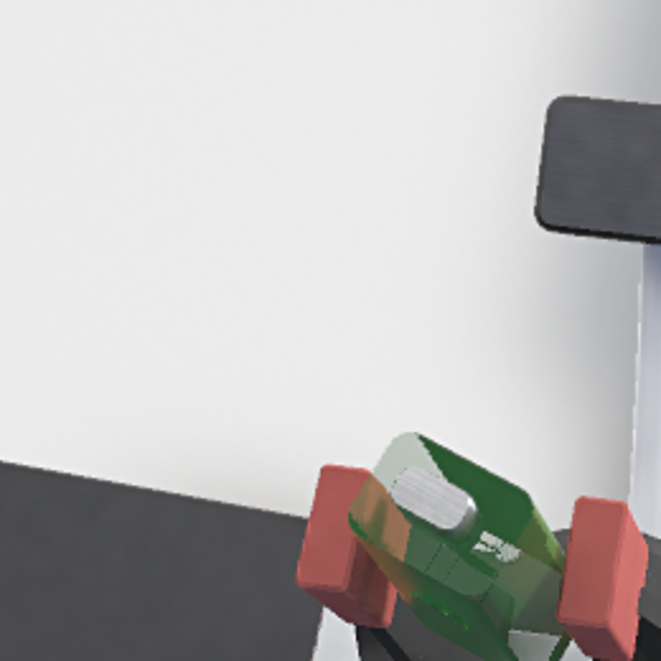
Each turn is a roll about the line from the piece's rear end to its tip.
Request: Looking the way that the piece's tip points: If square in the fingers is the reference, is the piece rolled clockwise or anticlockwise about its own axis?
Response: anticlockwise
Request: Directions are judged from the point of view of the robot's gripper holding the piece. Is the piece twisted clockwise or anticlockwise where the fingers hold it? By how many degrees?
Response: anticlockwise, 20.4°
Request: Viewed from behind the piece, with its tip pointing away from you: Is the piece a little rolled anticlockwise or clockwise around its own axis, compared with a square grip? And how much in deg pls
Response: anticlockwise, 20.4°
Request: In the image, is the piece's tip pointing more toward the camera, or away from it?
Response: toward
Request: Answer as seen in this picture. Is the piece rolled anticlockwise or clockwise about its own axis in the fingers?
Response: clockwise
